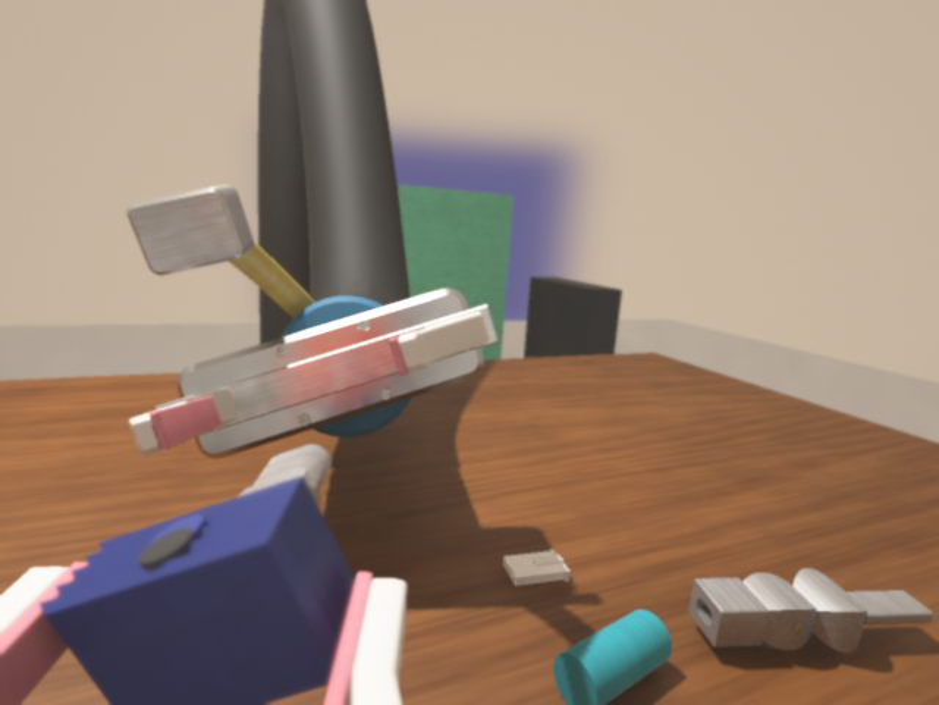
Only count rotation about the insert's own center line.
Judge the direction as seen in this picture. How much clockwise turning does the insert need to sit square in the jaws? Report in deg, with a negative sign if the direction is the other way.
23

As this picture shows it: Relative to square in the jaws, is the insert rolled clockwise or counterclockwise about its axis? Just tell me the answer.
counterclockwise

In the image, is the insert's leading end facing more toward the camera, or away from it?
away

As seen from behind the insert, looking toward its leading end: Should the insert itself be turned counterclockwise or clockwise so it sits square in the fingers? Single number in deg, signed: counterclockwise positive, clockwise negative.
-23
